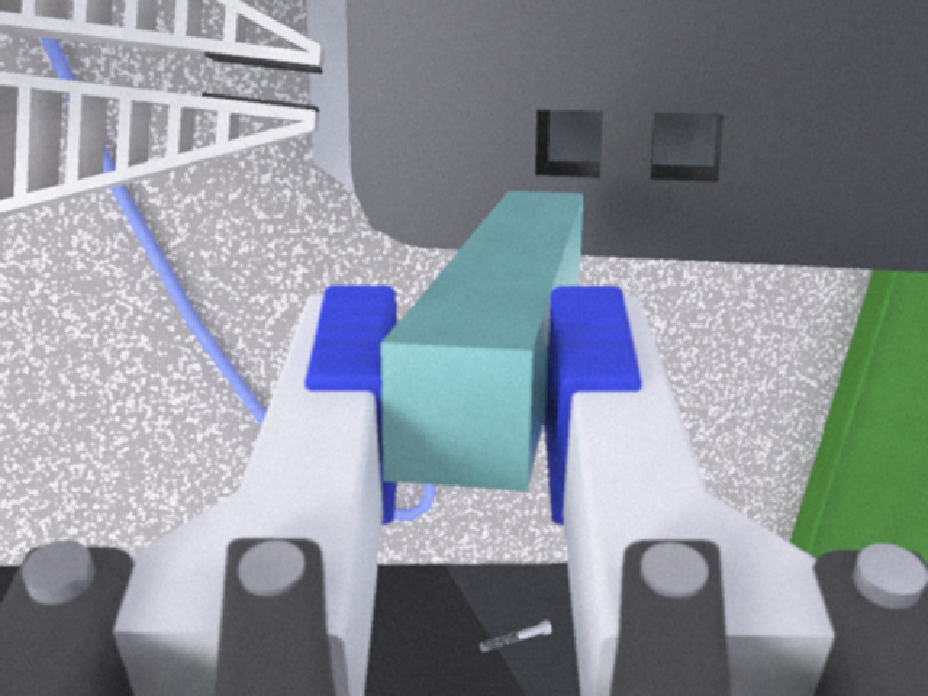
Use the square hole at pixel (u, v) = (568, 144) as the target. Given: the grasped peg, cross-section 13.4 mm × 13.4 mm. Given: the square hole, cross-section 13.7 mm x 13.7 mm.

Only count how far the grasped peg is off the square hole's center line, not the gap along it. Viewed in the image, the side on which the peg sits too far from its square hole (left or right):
Left
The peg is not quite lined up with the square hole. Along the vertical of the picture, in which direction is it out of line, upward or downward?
Downward
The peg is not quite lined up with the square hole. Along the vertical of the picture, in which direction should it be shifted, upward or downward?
Upward
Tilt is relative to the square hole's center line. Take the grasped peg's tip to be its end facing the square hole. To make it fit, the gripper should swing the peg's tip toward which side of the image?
Right
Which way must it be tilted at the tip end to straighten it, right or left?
right
